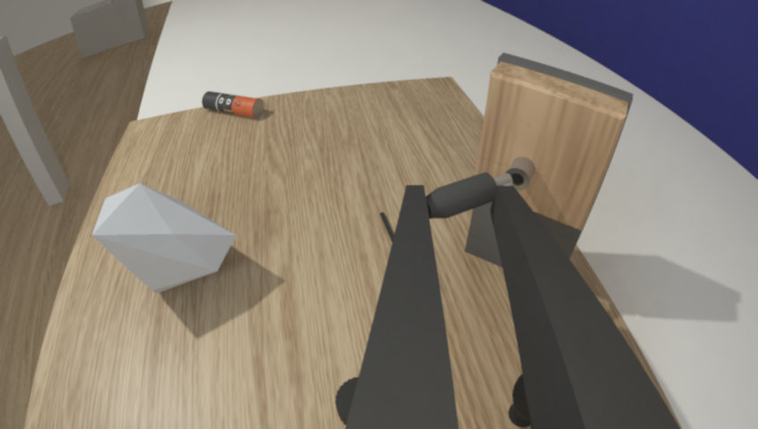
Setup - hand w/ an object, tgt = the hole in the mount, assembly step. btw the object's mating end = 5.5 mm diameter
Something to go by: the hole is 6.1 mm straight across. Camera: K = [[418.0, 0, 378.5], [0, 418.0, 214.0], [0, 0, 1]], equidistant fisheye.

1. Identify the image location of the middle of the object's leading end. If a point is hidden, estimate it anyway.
(509, 179)

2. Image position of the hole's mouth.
(517, 179)

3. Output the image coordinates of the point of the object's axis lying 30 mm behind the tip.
(448, 200)

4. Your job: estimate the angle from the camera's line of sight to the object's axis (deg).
55°

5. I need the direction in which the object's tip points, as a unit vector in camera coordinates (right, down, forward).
[0.91, -0.31, 0.28]

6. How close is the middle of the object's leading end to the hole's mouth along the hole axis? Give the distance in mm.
2 mm

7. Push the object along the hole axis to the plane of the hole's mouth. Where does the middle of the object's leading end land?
(511, 176)

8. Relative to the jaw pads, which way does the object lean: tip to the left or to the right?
right

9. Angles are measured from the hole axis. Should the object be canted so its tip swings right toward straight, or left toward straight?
Left

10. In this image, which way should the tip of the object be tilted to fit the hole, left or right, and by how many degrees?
Left, 32 degrees

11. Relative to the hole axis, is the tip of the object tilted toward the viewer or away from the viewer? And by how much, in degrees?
toward, 10°

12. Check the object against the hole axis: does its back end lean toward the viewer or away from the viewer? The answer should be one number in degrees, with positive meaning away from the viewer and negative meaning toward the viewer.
10
